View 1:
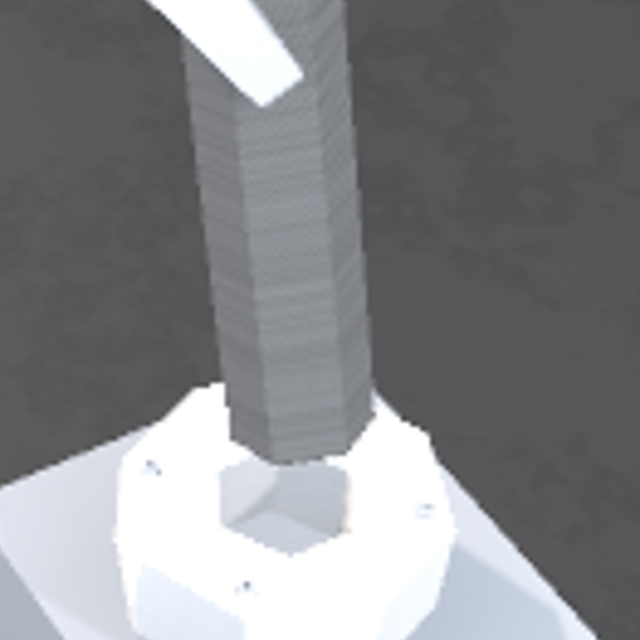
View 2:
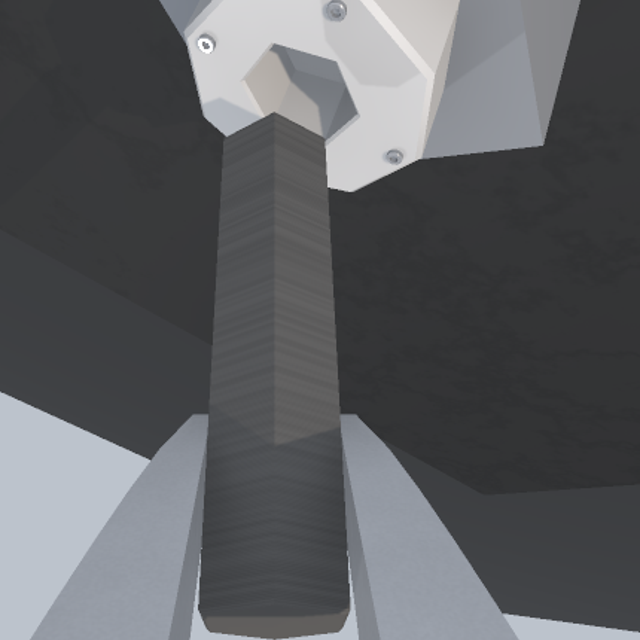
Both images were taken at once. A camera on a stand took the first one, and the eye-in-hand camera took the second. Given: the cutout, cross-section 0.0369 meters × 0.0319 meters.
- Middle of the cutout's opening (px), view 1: (286, 496)
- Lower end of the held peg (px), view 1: (302, 432)
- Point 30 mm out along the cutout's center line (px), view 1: (301, 413)
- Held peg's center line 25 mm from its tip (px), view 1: (293, 338)
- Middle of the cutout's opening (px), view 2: (299, 99)
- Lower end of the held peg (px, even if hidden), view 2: (274, 160)
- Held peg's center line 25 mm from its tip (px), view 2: (274, 221)
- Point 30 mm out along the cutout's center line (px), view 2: (268, 174)
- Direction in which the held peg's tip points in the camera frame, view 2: [0.00, -0.88, 0.48]
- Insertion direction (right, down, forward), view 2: [0.32, -0.90, 0.31]
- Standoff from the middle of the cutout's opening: 23.7 mm
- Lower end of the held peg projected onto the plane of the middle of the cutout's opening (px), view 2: (298, 101)
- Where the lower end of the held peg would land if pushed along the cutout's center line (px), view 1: (291, 497)
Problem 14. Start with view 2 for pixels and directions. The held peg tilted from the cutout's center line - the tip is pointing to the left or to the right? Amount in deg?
Left, 15.0 degrees
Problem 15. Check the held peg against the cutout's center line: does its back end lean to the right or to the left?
Right
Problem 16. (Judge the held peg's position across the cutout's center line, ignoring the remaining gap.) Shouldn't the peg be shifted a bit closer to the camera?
Yes
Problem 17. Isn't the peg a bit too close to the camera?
No
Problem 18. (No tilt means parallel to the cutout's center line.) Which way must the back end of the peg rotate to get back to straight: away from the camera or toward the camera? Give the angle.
Away from the camera, 14.6°
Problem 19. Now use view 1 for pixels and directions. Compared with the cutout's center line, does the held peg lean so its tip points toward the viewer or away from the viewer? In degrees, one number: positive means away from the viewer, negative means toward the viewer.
-16.2
